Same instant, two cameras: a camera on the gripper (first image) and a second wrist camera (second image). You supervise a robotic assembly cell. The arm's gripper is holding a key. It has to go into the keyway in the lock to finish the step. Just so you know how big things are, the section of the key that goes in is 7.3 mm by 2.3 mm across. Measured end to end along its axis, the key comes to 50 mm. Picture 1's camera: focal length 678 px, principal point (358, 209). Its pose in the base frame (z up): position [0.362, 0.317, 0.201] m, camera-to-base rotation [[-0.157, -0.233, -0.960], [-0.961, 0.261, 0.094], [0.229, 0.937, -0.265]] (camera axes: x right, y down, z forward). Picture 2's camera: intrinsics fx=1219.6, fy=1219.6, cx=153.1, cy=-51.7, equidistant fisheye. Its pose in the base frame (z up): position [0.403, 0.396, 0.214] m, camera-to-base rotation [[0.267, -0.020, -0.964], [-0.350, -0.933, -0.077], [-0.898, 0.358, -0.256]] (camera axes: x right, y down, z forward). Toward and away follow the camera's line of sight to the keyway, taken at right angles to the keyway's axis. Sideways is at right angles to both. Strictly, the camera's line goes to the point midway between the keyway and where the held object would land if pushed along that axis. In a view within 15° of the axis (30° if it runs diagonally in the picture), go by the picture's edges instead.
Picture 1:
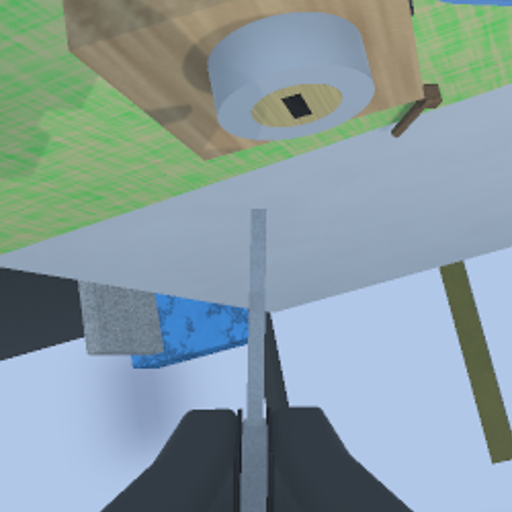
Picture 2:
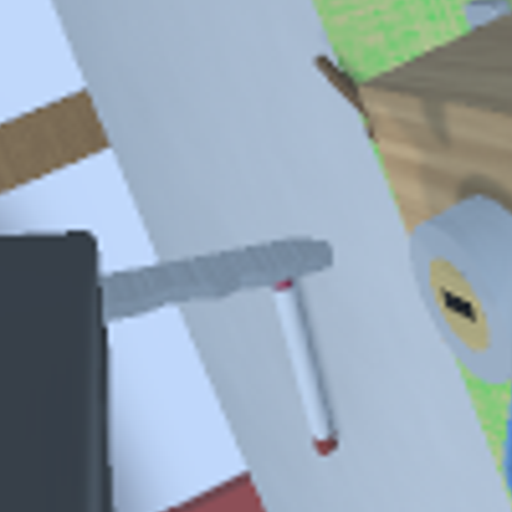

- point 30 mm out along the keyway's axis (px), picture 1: (344, 310)
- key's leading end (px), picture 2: (330, 254)
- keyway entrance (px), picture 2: (458, 305)
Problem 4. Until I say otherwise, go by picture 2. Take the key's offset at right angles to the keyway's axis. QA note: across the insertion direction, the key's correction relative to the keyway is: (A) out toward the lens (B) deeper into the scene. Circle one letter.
A
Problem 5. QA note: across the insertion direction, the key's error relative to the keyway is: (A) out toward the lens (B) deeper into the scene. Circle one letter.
B
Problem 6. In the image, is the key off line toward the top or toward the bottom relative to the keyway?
Toward the top
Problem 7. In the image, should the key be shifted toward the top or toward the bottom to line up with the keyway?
Toward the bottom
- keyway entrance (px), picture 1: (297, 106)
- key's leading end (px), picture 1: (258, 210)
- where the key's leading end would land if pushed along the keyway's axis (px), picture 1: (245, 146)
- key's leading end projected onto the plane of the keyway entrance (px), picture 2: (402, 217)
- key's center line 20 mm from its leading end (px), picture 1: (256, 343)
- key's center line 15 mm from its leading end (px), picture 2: (215, 277)
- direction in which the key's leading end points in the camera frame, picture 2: [0.97, -0.13, 0.21]
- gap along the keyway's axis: 10.7 mm
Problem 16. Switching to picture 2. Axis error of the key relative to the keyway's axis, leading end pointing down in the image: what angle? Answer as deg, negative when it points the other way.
14
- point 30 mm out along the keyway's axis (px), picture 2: (245, 416)
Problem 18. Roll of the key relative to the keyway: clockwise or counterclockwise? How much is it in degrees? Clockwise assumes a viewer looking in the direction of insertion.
17° clockwise
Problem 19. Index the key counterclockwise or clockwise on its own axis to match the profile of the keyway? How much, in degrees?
17° counterclockwise
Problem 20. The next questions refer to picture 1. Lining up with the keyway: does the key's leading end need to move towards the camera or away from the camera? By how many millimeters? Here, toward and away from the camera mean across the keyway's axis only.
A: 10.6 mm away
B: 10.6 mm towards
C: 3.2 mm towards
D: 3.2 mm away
B
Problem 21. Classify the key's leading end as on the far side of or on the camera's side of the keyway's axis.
far side
